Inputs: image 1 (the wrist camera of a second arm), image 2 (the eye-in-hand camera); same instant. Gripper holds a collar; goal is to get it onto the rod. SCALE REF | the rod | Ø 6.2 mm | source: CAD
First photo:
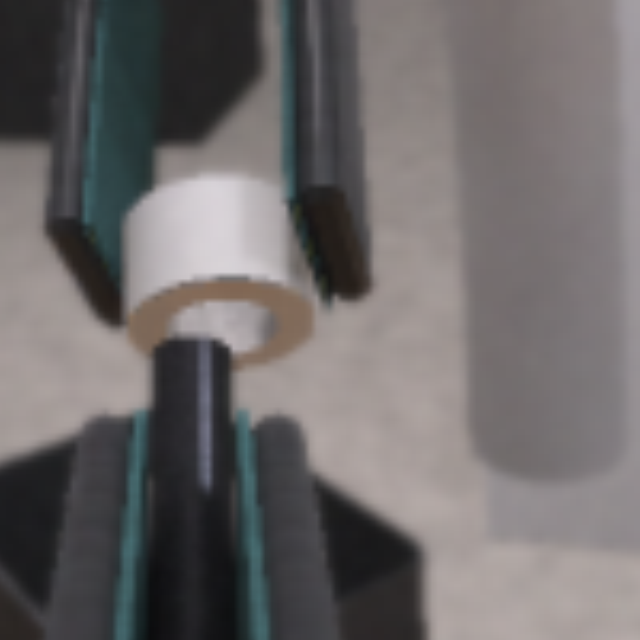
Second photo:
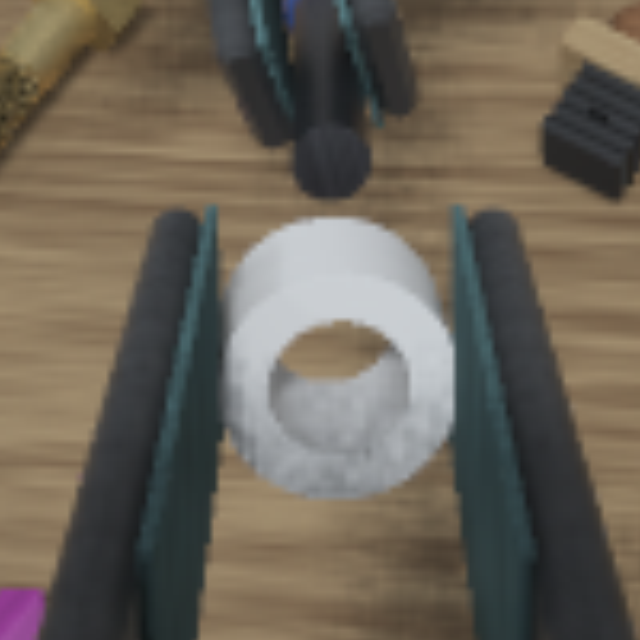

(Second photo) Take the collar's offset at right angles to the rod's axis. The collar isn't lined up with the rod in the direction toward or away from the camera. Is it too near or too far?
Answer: Too far
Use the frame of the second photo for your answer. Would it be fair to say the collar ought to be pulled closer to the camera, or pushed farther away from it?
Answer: pulled
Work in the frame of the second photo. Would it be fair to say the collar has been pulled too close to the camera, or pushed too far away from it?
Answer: pushed
